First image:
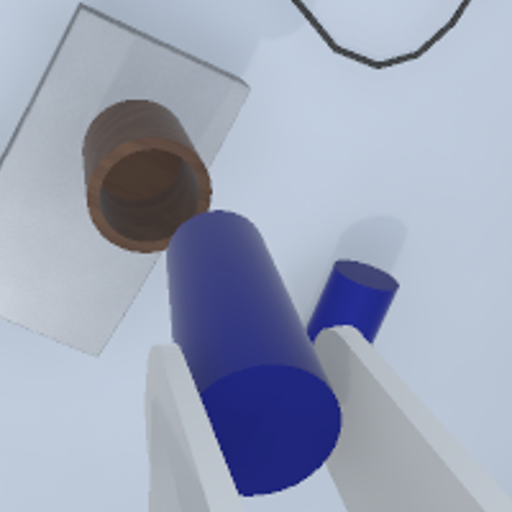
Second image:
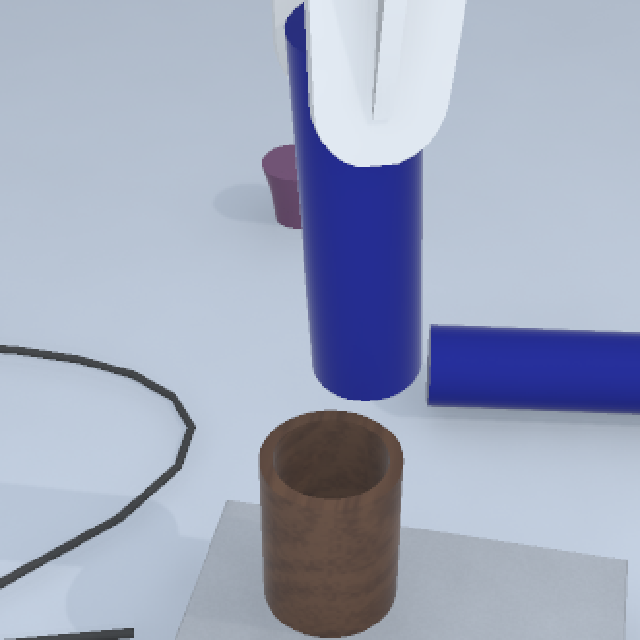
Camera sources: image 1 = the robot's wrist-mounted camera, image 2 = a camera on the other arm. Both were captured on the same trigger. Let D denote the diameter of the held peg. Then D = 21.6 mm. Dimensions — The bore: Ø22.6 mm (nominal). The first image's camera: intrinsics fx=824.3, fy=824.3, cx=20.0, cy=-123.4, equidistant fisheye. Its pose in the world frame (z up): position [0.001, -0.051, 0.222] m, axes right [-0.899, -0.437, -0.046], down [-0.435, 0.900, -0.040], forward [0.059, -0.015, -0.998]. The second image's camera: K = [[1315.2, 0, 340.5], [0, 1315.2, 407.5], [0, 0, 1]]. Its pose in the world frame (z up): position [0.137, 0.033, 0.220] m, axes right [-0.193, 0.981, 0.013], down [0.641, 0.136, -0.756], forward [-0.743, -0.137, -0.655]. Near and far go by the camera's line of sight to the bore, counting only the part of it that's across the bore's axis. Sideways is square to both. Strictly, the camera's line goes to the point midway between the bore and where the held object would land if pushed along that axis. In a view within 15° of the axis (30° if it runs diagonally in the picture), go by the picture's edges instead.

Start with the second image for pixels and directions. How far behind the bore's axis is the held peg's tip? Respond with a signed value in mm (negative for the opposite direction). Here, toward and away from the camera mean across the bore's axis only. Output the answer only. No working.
15.9
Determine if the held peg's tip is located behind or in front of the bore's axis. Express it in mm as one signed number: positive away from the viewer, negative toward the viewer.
15.9
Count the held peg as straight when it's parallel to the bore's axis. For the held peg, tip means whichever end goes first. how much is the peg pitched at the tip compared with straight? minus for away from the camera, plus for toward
-7°
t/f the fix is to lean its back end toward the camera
false
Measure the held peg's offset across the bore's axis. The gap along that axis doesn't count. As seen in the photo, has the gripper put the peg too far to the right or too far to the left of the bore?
It has put it too far to the right.
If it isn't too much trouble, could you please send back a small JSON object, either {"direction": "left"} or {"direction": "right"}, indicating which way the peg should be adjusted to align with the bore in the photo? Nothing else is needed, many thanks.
{"direction": "left"}
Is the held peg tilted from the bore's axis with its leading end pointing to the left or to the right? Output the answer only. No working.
right
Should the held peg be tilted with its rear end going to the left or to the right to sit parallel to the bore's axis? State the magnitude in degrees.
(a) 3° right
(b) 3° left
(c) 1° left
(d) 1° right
a
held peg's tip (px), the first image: (216, 257)
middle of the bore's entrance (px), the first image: (149, 196)
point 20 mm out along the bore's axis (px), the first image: (160, 229)
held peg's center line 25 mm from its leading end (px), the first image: (227, 299)
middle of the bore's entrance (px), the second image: (331, 458)
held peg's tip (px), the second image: (366, 361)
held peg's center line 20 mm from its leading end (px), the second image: (363, 285)
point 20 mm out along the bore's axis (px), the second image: (332, 378)
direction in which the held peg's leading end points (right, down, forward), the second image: [0.04, 0.68, 0.74]
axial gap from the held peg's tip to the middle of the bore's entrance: 11.5 mm
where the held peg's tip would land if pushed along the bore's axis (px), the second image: (365, 405)
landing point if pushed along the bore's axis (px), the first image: (207, 237)
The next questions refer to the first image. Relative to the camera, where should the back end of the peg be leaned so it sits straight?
Away from the camera
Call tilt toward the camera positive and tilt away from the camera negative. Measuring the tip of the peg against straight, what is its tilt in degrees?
-6°
